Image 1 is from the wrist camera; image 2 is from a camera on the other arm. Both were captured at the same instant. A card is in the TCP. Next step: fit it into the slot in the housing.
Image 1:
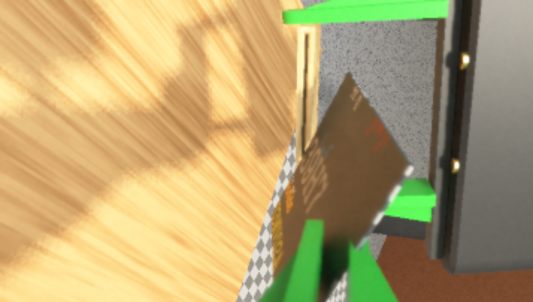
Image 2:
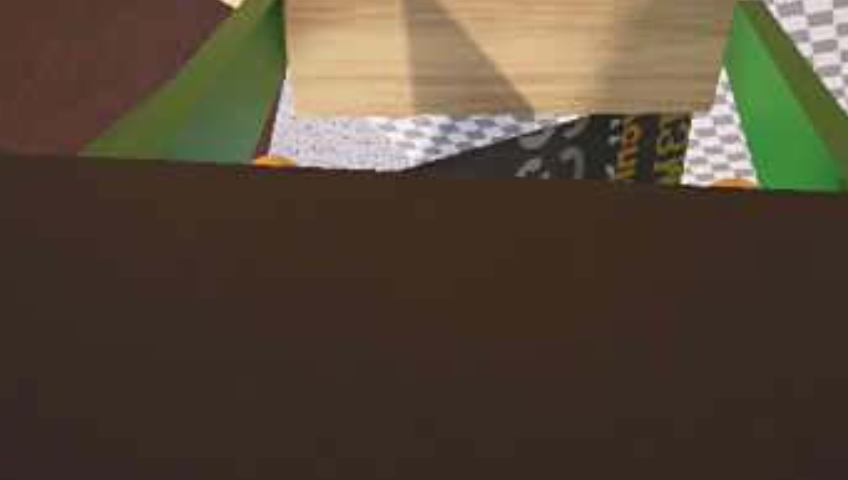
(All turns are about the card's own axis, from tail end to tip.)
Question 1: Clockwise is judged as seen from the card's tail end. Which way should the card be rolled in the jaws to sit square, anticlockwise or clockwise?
anticlockwise
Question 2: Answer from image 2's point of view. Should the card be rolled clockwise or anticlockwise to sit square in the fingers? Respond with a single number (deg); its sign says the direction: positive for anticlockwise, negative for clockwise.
-26
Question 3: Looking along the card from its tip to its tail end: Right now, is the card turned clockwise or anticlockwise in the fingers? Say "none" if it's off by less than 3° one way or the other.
anticlockwise
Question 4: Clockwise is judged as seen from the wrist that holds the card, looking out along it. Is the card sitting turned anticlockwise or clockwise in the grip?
clockwise
